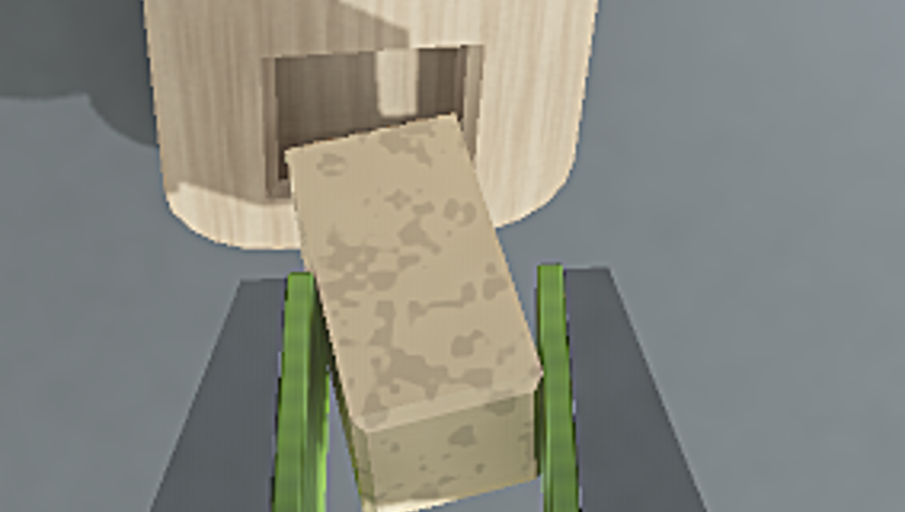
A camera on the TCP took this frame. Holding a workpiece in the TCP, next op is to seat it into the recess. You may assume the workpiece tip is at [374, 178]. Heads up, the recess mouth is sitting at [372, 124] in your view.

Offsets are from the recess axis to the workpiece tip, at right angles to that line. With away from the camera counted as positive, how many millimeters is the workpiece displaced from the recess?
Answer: 3.9 mm

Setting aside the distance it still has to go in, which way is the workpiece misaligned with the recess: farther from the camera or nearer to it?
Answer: Farther

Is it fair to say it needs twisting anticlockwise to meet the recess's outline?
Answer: No

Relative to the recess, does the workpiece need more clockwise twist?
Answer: Yes.

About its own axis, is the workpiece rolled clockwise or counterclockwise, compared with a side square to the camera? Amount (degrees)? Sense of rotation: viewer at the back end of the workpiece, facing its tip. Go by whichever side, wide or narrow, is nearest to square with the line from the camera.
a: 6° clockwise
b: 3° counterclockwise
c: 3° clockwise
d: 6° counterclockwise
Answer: a

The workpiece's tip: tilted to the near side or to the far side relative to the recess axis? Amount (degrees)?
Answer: Far side, 1°

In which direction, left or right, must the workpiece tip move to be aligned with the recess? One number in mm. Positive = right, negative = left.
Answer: +0.4

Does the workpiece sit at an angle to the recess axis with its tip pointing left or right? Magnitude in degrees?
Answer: Left, 7°

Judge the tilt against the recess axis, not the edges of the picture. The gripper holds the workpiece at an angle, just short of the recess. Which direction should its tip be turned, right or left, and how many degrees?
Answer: Right, 7 degrees
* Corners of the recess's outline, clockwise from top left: [275, 66], [470, 54], [460, 177], [279, 190]
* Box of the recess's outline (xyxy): [275, 54, 470, 190]
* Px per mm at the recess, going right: 11.7
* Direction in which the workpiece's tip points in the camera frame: [-0.26, -0.67, 0.69]
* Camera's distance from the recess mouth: 15.1 cm
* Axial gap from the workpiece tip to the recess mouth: 2.7 mm
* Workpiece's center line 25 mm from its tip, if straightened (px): [405, 435]
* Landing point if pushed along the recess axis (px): [371, 154]
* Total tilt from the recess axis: 7°
